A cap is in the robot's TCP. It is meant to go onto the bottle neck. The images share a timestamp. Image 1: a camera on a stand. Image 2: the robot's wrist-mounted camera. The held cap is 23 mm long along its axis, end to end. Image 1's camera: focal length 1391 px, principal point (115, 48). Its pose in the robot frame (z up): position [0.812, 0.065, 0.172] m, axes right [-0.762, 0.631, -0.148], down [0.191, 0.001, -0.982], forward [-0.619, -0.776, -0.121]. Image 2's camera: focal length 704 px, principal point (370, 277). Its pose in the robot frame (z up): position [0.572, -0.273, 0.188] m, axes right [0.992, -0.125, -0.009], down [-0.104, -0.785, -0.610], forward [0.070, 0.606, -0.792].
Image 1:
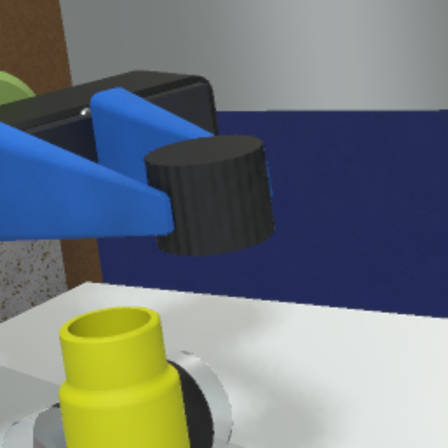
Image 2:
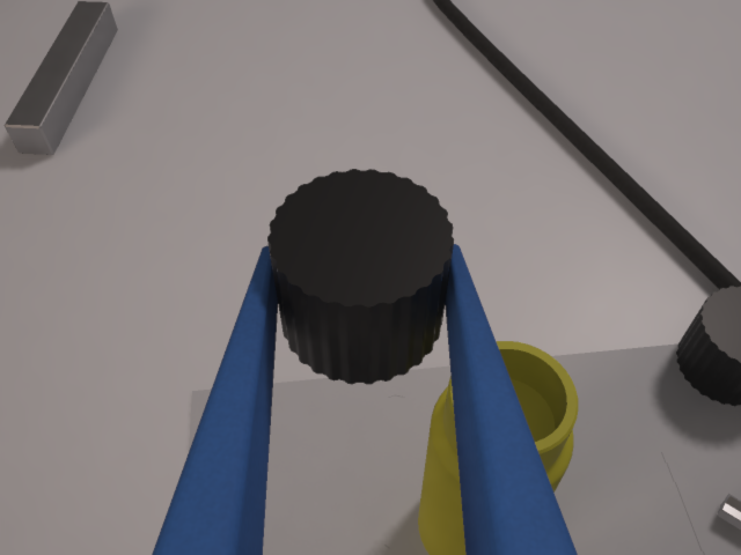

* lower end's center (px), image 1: (215, 237)
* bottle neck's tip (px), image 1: (109, 322)
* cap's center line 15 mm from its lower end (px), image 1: (207, 181)
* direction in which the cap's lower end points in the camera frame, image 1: [0.15, 0.98, 0.14]
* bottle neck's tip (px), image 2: (513, 394)
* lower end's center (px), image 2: (361, 314)
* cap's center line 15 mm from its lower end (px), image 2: (361, 264)
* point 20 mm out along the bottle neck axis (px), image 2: (530, 340)
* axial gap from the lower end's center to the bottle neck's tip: 15.8 mm
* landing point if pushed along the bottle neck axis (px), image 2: (363, 357)
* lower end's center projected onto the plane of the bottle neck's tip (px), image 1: (224, 295)

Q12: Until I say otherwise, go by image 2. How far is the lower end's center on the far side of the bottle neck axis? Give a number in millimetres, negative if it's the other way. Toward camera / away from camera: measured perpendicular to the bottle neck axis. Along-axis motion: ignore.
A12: 3.5

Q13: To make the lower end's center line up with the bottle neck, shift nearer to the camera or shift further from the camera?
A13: nearer

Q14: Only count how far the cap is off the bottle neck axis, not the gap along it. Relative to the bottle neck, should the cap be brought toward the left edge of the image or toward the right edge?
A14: It should be brought toward the right edge.

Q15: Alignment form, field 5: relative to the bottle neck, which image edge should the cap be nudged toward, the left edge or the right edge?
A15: Right edge
